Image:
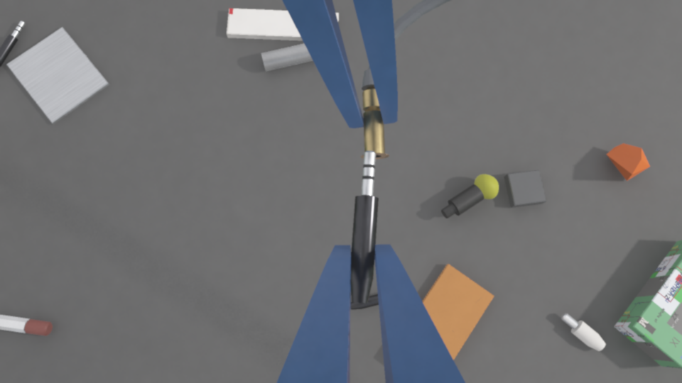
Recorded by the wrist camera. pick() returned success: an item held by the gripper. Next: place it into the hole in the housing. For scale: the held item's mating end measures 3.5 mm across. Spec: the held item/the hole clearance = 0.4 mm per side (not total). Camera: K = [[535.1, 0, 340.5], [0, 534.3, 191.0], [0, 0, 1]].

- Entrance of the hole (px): (374, 156)
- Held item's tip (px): (370, 151)
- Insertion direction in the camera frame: [-0.03, -0.99, 0.15]
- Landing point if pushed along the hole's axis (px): (369, 143)
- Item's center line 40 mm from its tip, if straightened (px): (375, 286)
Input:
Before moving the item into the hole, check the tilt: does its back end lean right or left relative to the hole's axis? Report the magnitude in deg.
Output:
Left, 6 degrees
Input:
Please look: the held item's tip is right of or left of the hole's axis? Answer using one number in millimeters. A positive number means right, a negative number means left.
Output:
-1.5
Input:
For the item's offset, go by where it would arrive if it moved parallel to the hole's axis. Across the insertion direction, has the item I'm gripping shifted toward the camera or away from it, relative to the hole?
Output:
It has shifted toward the camera.
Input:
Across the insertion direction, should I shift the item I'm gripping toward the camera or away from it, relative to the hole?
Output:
I should shift it away from the camera.
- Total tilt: 6 degrees
